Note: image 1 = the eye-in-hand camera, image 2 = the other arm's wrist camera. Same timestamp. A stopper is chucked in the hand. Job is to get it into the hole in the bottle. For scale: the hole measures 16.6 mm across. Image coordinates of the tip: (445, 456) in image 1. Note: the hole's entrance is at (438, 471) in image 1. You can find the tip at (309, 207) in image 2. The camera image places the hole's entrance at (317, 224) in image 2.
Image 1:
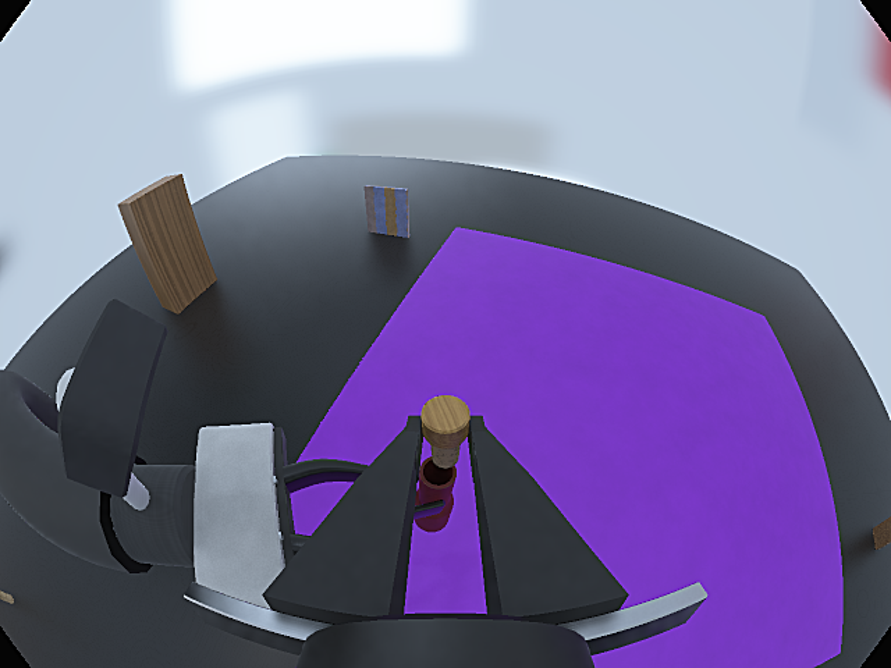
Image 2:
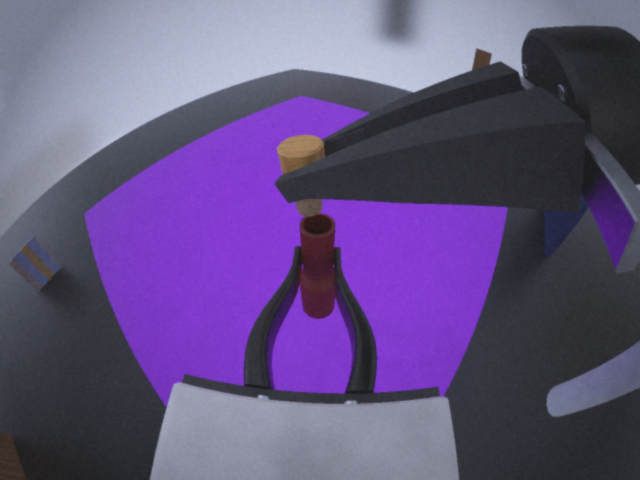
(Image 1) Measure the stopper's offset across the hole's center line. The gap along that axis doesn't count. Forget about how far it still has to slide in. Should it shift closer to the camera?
Yes

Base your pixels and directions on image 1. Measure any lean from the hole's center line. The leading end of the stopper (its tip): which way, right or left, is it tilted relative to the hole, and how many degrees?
Right, 5°

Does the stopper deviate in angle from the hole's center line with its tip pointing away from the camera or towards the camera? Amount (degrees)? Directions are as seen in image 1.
Towards, 3°

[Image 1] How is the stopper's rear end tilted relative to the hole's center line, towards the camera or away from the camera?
Away
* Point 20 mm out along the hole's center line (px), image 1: (440, 456)
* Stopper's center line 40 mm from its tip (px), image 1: (445, 412)
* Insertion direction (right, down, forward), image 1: [-0.08, 0.73, 0.68]
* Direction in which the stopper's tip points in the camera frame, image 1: [0.00, 0.77, 0.63]
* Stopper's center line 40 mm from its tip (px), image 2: (299, 144)
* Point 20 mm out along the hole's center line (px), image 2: (317, 195)
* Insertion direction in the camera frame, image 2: [0.00, 0.69, 0.73]
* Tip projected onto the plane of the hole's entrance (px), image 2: (310, 217)
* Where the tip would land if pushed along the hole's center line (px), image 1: (444, 462)
